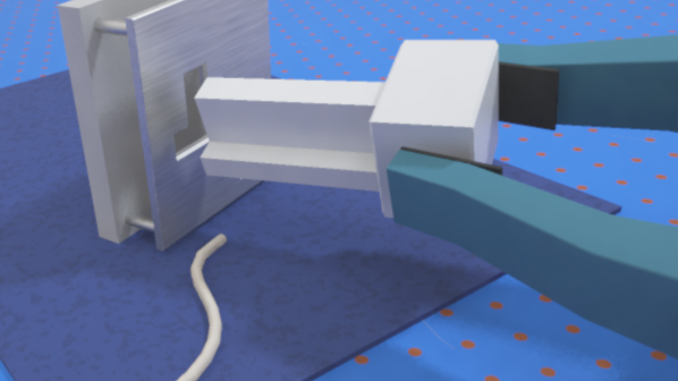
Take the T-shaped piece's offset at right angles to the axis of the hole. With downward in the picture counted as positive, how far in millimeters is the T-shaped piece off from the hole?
+3.0 mm

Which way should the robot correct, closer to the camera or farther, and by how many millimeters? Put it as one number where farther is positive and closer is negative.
+5.6 mm

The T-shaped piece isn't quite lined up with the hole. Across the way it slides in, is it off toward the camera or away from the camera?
toward

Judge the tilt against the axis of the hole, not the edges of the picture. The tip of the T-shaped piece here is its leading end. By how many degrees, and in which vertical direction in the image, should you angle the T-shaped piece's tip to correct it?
8° up

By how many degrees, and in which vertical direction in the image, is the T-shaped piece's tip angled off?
8° down

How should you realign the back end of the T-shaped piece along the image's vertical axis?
Tilt it down

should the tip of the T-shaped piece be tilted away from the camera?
yes

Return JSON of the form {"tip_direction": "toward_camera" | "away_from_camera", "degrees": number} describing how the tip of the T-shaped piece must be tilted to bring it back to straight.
{"tip_direction": "away_from_camera", "degrees": 8}

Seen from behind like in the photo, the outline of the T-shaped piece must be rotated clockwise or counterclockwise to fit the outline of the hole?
clockwise
